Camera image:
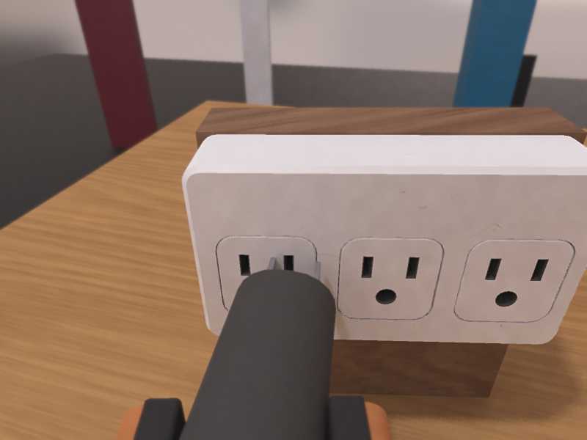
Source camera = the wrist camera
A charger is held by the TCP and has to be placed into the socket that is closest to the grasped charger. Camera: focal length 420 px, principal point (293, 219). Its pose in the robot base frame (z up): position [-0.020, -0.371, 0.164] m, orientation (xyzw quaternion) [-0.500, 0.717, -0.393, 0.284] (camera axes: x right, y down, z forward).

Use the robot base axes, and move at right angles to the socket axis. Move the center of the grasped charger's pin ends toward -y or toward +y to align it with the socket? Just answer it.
+y
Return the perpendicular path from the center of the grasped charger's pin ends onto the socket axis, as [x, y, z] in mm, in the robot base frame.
[3.1, 7.6, -0.2]
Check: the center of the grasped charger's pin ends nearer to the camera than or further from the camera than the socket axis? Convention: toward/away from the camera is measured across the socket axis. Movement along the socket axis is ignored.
Nearer
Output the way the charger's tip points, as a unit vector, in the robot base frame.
[0.88, -0.47, 0.00]
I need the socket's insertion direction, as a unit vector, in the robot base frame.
[0.93, -0.38, 0.00]
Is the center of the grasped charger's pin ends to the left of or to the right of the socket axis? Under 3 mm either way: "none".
Right
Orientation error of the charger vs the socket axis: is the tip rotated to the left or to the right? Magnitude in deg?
Right, 5.8°
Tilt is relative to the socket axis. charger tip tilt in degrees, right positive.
5.8
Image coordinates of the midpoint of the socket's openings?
(267, 279)
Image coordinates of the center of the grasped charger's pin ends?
(295, 281)
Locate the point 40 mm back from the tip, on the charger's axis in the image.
(269, 403)
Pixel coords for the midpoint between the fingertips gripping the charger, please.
(257, 434)
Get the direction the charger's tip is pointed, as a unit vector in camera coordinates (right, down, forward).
[0.14, -0.52, 0.84]
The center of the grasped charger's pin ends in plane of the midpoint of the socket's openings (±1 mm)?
Yes
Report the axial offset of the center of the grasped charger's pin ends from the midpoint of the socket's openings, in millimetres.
1 mm
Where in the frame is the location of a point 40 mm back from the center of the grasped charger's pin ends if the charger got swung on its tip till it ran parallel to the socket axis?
(288, 405)
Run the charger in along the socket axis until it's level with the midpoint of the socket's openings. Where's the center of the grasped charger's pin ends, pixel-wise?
(295, 279)
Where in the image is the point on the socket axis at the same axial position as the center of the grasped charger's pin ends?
(267, 281)
